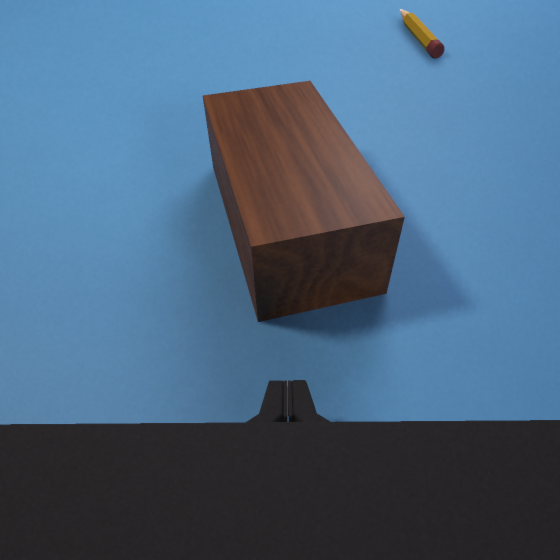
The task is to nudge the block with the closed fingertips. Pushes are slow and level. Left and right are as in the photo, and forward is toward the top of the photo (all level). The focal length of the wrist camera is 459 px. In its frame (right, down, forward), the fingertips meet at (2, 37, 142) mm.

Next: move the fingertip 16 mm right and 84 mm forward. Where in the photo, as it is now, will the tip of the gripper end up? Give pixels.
(321, 221)

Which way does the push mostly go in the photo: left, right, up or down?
up

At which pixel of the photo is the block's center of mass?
(287, 186)

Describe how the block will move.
It slides, and turns counterclockwise by about 10° (seen from above).

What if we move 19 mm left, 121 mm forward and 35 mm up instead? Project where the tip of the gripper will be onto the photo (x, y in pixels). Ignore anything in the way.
(239, 103)

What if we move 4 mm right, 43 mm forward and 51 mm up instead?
(299, 180)

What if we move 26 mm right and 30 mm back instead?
(387, 503)
